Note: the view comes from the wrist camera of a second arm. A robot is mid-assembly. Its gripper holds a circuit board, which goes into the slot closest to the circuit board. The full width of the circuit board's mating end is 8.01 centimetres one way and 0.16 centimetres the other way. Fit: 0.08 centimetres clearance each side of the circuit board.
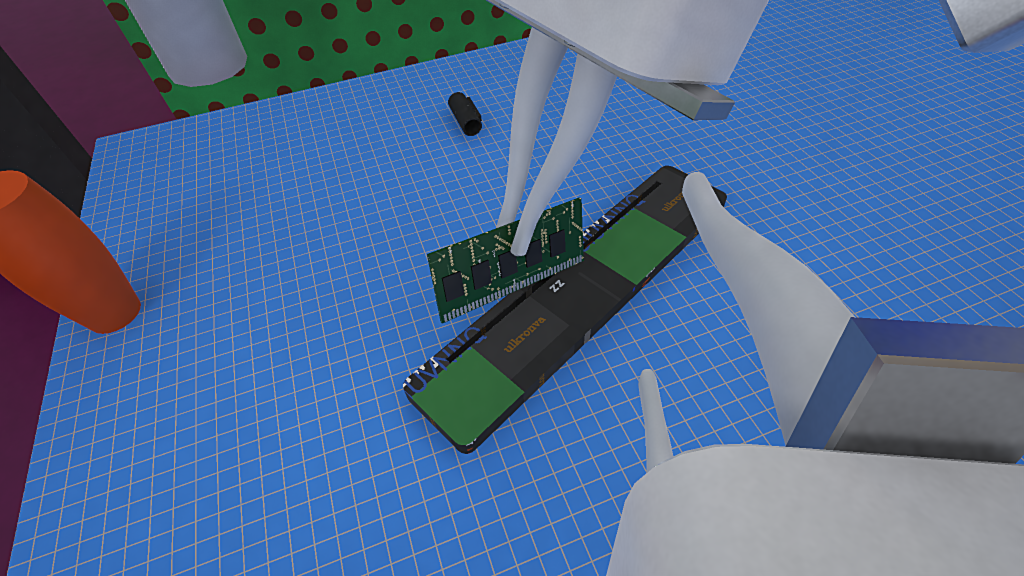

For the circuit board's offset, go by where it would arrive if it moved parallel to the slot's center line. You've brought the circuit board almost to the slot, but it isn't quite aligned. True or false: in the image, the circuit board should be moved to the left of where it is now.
True
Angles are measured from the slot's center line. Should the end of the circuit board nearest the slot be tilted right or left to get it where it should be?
left
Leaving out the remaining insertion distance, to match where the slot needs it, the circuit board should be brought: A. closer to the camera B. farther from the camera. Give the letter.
B
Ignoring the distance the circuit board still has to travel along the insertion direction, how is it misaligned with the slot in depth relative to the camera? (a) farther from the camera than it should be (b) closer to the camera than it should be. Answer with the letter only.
b
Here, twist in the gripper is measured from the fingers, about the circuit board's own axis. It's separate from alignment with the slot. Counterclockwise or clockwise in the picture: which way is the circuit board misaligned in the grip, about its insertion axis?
clockwise
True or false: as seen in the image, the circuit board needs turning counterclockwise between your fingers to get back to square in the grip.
True
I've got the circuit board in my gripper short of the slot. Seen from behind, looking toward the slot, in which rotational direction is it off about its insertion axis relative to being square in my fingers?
Clockwise
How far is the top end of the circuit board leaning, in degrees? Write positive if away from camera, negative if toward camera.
+21°
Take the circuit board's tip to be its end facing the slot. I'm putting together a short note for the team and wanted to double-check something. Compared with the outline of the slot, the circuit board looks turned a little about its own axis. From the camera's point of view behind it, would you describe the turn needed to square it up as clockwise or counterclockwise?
Counterclockwise
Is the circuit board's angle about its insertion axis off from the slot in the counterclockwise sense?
No.
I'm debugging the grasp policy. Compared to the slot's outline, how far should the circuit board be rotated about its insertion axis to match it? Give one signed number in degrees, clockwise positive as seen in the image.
-9°
